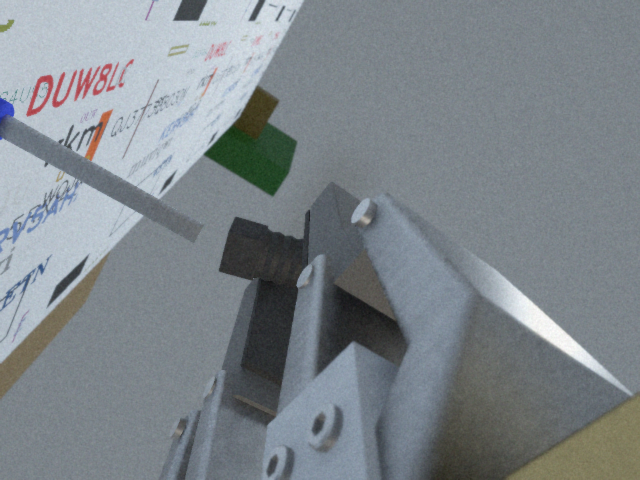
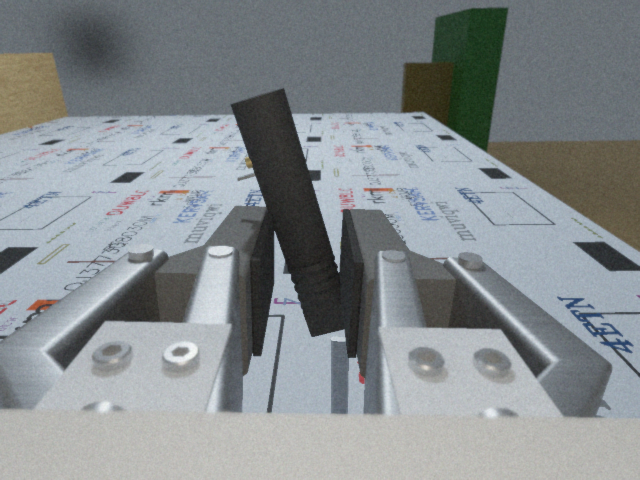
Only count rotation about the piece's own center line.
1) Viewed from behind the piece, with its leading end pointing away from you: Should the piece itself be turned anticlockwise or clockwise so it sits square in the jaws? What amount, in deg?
0 degrees

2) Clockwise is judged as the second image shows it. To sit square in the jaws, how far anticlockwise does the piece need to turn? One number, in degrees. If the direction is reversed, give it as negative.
0
